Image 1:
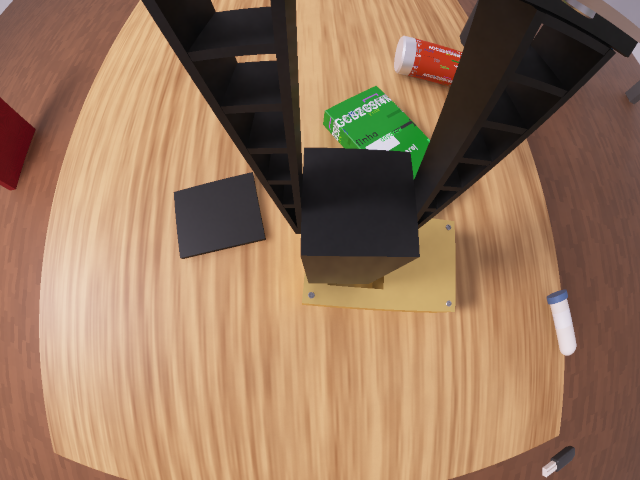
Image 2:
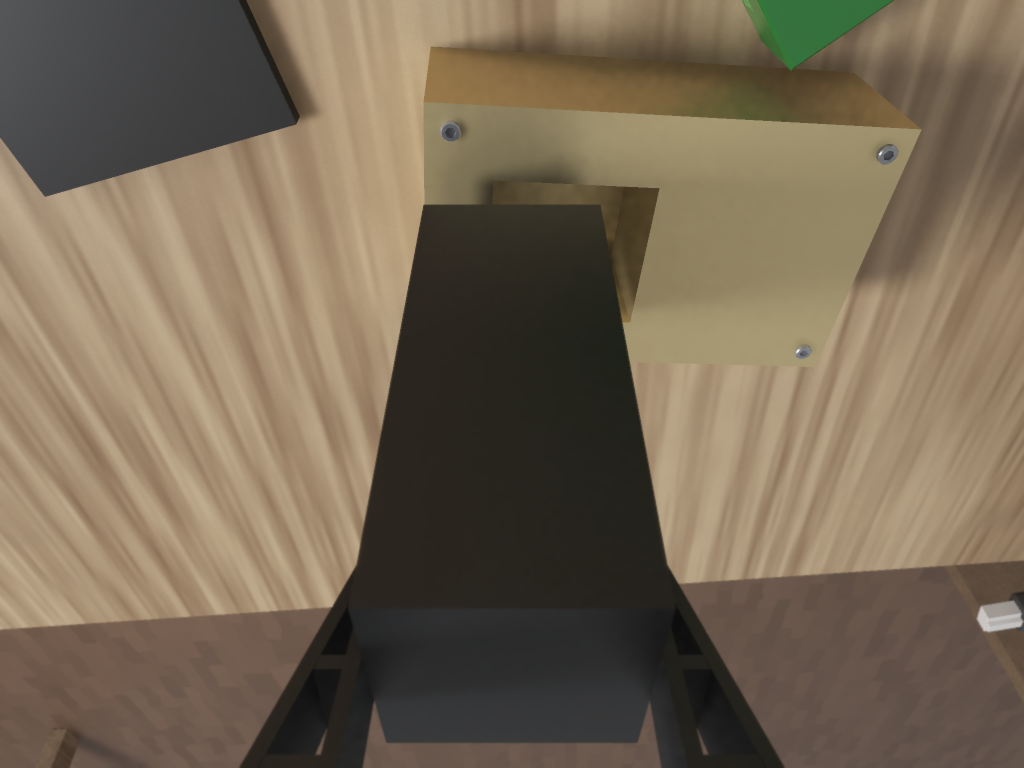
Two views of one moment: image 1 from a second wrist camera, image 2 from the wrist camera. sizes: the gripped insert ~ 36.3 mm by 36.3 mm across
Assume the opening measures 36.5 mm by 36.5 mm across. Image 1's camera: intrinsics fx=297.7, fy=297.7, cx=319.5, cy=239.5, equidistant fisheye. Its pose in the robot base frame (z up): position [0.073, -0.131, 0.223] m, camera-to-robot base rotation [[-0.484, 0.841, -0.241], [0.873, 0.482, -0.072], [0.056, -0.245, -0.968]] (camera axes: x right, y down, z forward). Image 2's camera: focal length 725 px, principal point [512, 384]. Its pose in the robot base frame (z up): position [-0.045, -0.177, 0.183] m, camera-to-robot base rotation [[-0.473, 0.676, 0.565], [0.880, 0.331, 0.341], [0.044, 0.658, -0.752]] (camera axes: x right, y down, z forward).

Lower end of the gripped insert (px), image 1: [338, 254]
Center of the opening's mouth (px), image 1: [357, 259]
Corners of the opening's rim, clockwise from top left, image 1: [331, 229], [385, 234], [383, 289], [327, 285]
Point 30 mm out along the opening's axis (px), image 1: [367, 249]
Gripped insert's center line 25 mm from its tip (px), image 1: [342, 245]
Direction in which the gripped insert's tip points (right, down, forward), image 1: [-0.01, 0.23, 0.97]
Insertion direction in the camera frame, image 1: [-0.06, 0.25, 0.97]
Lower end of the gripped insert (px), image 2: [512, 278]
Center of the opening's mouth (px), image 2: [567, 257]
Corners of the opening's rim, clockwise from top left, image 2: [493, 180], [659, 188], [630, 322], [485, 318]
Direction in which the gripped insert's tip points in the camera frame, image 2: [0.00, -0.67, 0.74]
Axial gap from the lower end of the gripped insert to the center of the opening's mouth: 10 mm
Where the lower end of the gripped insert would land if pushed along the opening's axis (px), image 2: [510, 254]
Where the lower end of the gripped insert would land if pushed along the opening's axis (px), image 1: [337, 257]

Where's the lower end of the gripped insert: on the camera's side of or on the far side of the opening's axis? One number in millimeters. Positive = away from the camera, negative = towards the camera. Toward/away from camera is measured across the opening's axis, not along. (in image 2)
-3

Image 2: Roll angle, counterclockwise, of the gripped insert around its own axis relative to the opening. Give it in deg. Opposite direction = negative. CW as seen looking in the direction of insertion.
4

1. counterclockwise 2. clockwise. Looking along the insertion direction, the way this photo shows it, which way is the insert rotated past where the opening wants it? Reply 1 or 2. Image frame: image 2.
1

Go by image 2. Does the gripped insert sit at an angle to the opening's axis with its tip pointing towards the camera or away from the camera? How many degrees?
0°

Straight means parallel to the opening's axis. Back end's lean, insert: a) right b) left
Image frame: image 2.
b

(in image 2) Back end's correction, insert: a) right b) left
a

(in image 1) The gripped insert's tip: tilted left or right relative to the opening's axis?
Right

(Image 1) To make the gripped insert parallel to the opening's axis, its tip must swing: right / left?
Left

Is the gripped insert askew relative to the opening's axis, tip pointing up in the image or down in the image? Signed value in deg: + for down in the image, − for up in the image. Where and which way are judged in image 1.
-1

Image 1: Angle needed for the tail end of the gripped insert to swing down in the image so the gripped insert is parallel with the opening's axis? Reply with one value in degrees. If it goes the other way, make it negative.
-1
